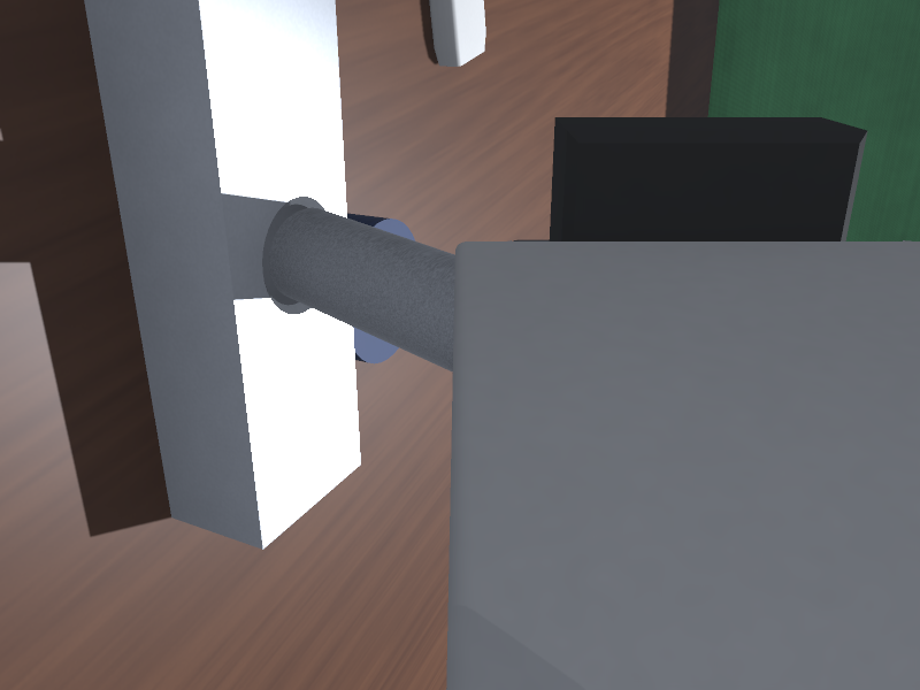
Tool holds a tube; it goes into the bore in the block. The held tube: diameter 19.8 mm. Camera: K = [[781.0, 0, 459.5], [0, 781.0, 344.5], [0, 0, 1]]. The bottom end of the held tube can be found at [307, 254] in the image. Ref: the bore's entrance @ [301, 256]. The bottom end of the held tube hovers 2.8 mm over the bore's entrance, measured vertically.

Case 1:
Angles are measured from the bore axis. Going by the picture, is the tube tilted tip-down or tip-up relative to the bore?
tip-up

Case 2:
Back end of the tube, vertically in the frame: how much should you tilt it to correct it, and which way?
8.9°, up

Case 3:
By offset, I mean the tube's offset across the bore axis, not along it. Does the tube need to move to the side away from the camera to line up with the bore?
Yes

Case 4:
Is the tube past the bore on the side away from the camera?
No

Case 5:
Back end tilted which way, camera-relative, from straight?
Toward the camera.
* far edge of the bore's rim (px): [329, 260]
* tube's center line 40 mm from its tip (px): [448, 310]
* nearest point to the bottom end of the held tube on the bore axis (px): [311, 257]
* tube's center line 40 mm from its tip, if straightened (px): [479, 280]
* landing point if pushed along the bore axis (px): [296, 252]
